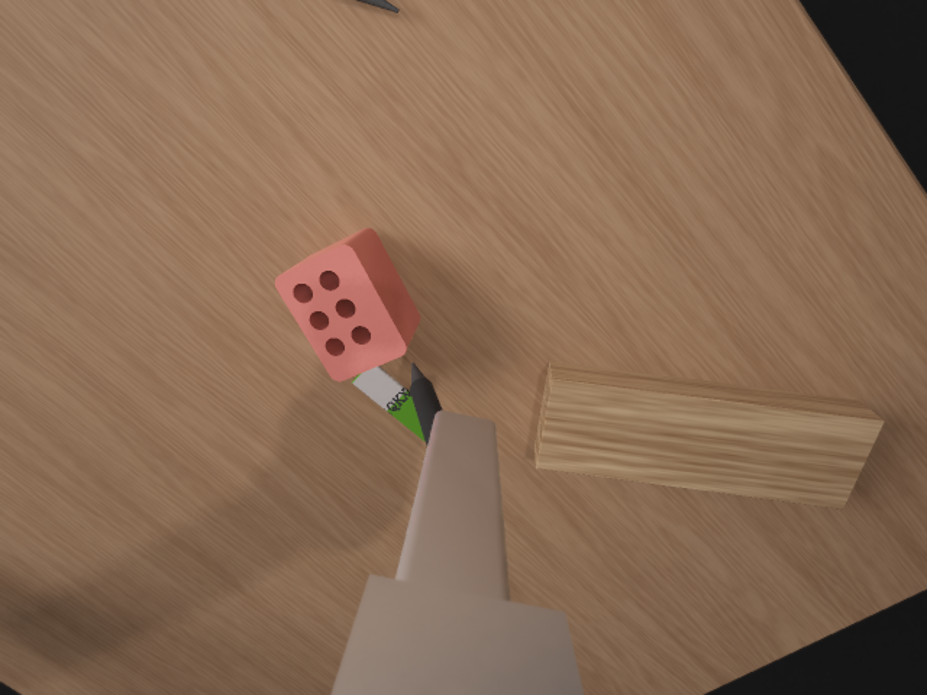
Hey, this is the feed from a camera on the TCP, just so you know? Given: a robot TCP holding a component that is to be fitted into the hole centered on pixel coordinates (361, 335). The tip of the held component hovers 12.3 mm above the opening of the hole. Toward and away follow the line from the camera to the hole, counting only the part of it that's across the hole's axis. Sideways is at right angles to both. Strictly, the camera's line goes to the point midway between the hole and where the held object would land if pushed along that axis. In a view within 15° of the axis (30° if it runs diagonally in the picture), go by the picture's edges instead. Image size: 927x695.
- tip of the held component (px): (413, 364)
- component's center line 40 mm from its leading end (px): (428, 409)
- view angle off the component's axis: 25°
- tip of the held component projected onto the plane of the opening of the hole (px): (417, 352)
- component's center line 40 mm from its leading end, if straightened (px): (393, 411)
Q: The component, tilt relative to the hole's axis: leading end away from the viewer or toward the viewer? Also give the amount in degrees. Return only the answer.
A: away, 9°
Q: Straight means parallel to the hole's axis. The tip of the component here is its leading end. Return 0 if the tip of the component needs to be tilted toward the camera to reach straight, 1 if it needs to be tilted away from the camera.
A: 0
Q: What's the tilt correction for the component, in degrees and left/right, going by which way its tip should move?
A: 15° right
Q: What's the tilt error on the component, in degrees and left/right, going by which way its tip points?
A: 15° left
